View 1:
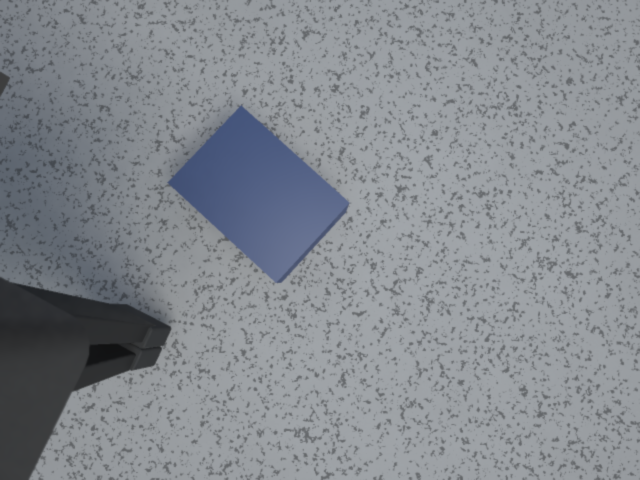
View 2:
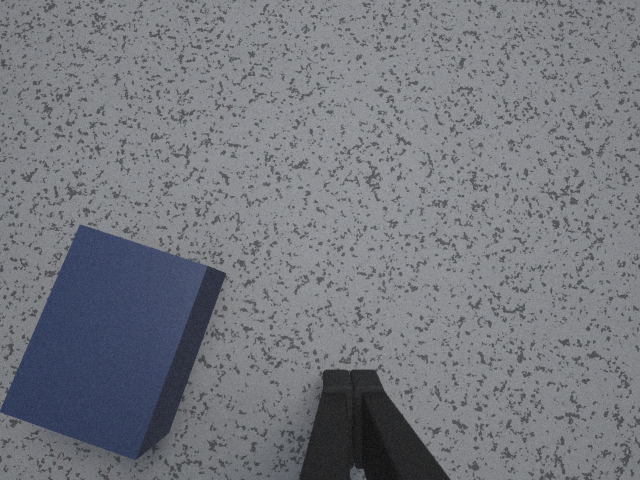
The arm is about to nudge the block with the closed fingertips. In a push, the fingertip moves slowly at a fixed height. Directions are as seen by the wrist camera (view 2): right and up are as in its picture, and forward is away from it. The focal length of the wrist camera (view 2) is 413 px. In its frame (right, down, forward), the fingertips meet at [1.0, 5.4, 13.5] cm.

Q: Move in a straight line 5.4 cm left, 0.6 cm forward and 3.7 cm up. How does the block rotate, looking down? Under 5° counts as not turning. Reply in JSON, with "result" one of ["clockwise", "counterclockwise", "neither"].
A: {"result": "counterclockwise"}

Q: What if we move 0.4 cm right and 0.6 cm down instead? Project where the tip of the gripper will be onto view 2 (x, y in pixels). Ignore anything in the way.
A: [362, 423]

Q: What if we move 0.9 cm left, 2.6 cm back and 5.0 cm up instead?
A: [323, 256]

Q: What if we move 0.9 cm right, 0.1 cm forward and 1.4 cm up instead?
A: [376, 363]

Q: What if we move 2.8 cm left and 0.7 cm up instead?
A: [264, 385]
